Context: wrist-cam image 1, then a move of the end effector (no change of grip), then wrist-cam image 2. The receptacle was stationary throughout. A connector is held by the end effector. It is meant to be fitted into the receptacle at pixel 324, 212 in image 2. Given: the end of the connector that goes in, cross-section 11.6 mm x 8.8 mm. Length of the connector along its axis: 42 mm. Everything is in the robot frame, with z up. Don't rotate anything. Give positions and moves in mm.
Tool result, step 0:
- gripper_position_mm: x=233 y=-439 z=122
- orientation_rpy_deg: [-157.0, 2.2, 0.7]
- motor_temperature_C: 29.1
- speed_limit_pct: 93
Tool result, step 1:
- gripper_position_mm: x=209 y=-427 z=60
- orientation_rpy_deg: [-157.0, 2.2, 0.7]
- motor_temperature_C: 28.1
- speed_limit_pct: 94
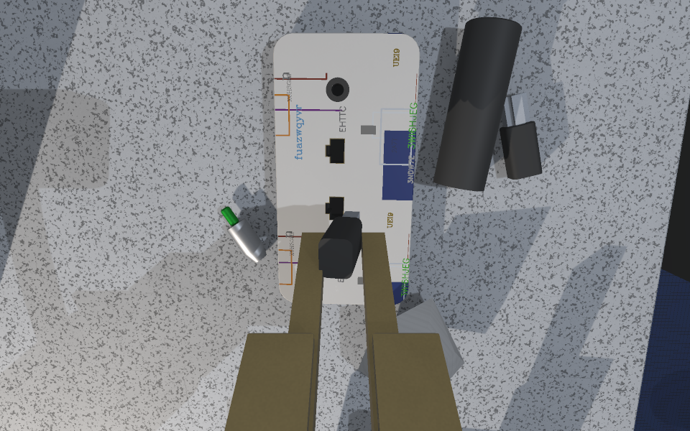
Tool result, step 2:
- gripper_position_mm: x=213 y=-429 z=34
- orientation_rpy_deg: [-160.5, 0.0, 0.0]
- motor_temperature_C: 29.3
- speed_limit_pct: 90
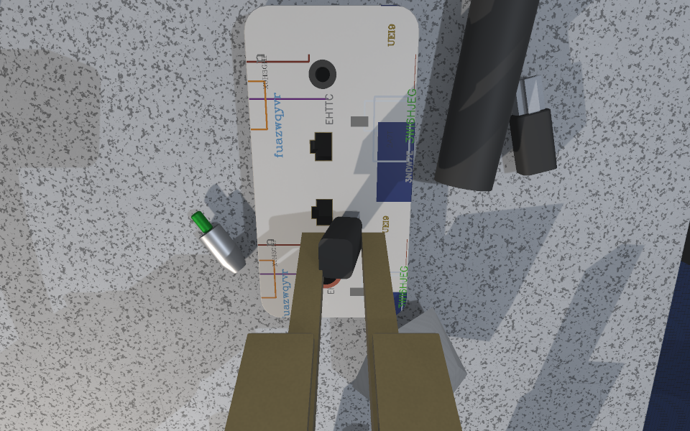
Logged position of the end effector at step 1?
x=209 y=-427 z=60
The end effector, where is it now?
x=213 y=-429 z=34
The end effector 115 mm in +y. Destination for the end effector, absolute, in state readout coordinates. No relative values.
x=213 y=-314 z=34
